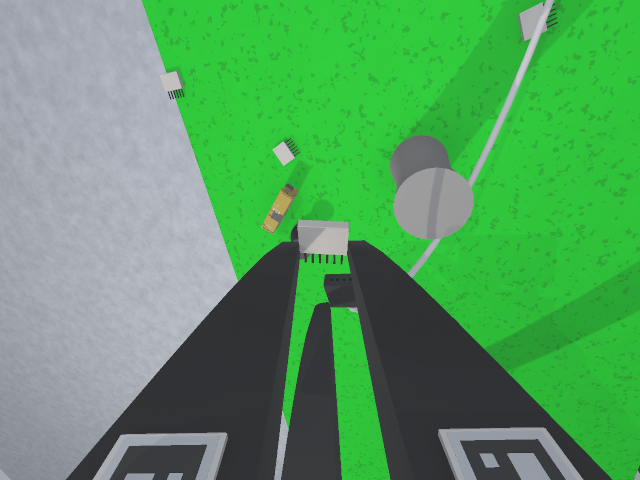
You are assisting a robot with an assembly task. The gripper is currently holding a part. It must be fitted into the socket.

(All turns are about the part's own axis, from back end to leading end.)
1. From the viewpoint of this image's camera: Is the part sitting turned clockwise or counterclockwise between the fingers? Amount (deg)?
6° clockwise

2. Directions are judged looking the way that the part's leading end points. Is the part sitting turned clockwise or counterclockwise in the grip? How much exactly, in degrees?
6° clockwise

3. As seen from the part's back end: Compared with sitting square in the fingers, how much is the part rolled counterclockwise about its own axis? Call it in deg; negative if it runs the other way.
-6
